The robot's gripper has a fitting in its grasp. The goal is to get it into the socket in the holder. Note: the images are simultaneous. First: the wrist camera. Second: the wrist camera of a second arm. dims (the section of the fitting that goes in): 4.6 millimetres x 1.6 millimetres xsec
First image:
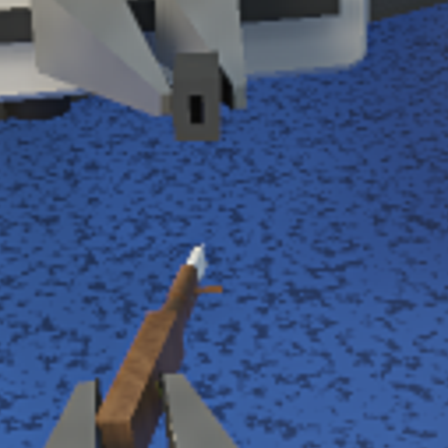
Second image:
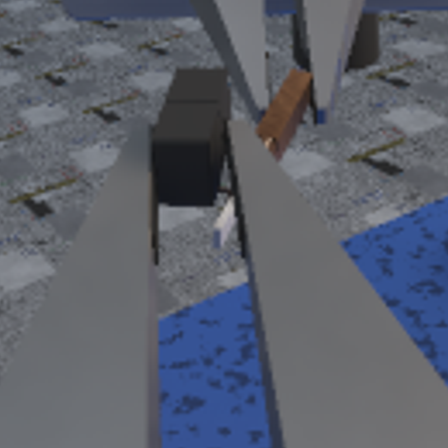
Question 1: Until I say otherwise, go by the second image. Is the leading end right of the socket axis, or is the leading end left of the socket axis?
right
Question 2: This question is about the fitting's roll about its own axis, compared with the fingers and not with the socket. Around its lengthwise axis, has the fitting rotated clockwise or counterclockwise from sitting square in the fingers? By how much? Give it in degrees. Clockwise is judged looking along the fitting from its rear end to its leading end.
Hard to tell from this view: somewhere between 3 deg clockwise and 32 deg counterclockwise. I'd look again from closer, or from another side.
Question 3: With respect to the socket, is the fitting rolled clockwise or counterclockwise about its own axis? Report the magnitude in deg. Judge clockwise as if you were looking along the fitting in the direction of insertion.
Unclear from this view: probably between 14 deg clockwise and 20 deg counterclockwise. I'd look again from closer, or from another side.
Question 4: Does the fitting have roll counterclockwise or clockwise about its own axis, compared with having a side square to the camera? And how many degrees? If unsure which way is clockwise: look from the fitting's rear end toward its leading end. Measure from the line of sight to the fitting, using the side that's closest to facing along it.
Can't tell exactly from this view: probably between 26 deg clockwise and 9 deg counterclockwise. I'd look again from closer, or from another side.
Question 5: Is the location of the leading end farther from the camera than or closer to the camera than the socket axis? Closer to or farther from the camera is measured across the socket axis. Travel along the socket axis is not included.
farther
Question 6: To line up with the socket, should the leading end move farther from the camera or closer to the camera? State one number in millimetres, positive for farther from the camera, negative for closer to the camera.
-28.3
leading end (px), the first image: [200, 256]
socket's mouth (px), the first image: [196, 110]
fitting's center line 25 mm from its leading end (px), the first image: [174, 314]
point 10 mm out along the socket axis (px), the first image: [196, 124]
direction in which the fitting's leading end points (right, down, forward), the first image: [0.27, -0.45, 0.85]
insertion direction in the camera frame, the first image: [0.09, -0.43, 0.90]
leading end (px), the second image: [216, 238]
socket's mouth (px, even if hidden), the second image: [205, 98]
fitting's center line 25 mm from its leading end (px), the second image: [254, 170]
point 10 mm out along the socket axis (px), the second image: [213, 71]
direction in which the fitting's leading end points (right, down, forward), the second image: [-0.36, 0.39, -0.85]
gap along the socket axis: 0.3 mm
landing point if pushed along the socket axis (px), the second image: [216, 239]
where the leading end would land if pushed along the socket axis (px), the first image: [200, 255]
